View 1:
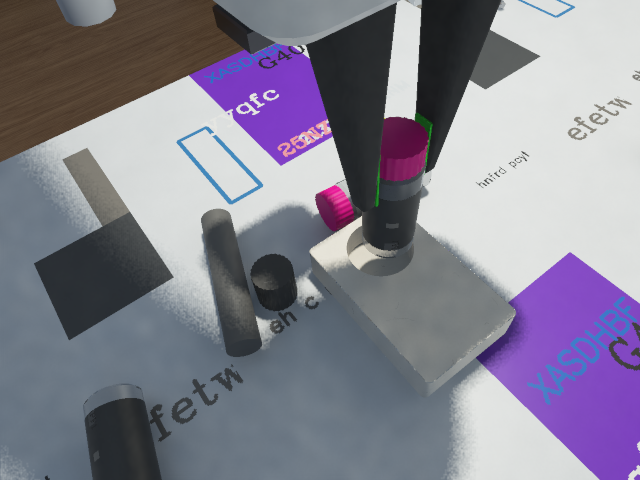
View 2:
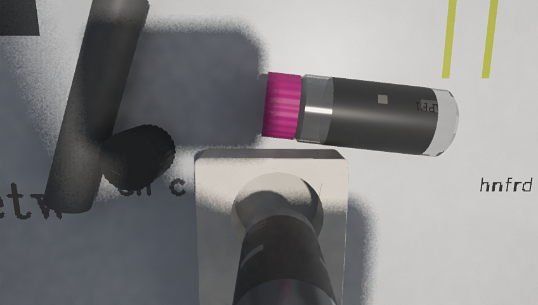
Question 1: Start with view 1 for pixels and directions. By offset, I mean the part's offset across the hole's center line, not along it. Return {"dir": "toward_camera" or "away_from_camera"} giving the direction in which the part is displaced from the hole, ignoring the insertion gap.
{"dir": "toward_camera"}
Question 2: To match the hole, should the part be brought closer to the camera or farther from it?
Farther
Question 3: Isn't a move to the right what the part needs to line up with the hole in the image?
No
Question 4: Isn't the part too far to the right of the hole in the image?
Yes
